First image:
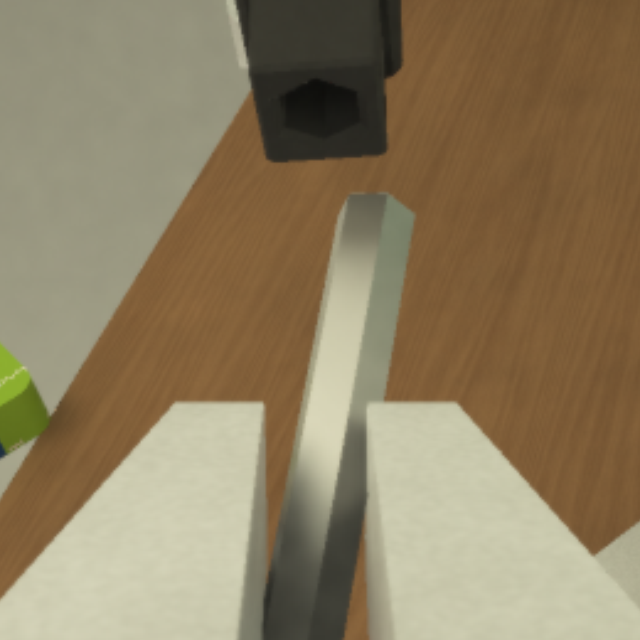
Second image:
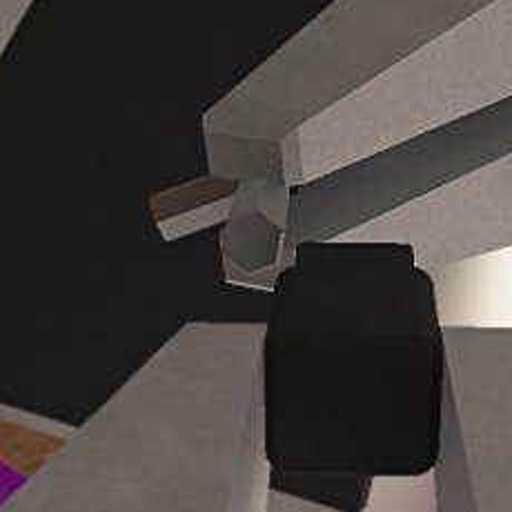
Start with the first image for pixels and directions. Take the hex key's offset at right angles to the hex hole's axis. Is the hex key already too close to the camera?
No

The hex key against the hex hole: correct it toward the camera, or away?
toward the camera

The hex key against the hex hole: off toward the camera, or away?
away

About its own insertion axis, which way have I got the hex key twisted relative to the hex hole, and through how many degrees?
Clockwise, through 21 degrees.

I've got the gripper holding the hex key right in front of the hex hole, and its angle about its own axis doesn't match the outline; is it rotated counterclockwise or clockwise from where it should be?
It's rotated 21° clockwise from where it should be.

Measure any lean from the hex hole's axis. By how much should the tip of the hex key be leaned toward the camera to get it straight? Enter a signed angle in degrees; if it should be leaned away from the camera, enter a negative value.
-3°

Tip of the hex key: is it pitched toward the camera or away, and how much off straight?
Toward, 3°

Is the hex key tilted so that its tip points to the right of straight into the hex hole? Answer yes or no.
yes

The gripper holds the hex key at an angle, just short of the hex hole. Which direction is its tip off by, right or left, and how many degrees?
Right, 10 degrees

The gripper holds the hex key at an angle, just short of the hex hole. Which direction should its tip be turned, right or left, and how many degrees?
Left, 10 degrees

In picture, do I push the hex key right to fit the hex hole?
No
